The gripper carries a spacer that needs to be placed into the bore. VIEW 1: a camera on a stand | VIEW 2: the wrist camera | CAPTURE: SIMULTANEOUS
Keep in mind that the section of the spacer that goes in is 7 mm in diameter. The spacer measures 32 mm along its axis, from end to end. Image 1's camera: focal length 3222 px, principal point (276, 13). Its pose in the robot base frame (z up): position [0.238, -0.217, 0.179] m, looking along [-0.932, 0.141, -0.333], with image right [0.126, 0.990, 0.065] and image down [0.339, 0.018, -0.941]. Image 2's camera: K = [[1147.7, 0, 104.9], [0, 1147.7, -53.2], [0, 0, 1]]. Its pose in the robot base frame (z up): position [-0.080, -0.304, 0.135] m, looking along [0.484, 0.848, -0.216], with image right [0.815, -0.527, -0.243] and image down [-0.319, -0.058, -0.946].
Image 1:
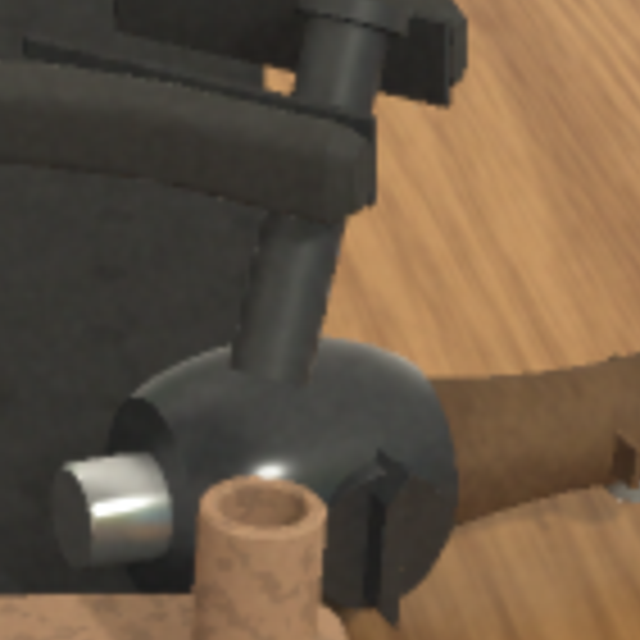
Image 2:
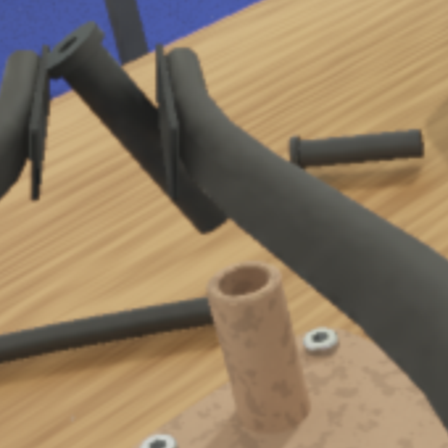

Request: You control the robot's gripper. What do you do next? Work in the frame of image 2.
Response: Swing the spacer's back end 25° to the right, pivoting on its tip. Move the spacer 1 mm to the right and 1 mm further from the camera. Then push it straight in.
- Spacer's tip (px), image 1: (267, 377)
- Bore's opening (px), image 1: (262, 504)
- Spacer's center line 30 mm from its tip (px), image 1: (349, 25)
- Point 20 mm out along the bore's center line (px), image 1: (278, 285)
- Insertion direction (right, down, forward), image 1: [-0.06, 0.94, 0.33]
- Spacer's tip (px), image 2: (217, 215)
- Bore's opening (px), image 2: (242, 279)
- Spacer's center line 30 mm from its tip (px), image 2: (78, 56)
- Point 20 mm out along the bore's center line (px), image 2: (211, 151)
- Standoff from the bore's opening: 11 mm
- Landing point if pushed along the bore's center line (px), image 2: (234, 285)
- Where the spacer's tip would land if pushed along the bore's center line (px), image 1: (259, 495)
